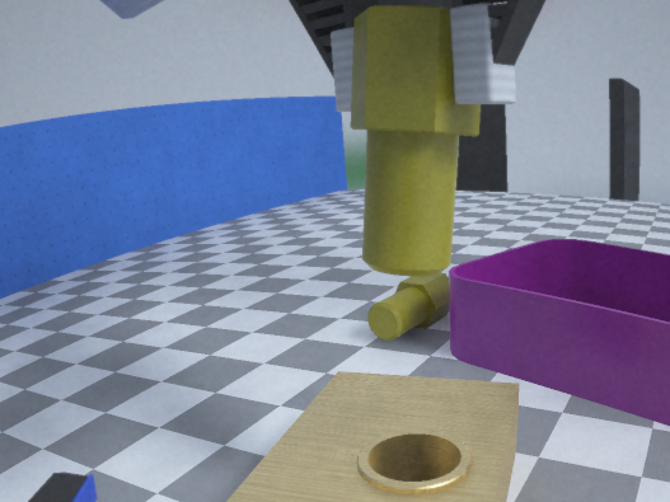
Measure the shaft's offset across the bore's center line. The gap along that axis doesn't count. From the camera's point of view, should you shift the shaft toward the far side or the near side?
The near side

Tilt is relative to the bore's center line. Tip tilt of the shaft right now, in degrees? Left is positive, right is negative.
+5.9°
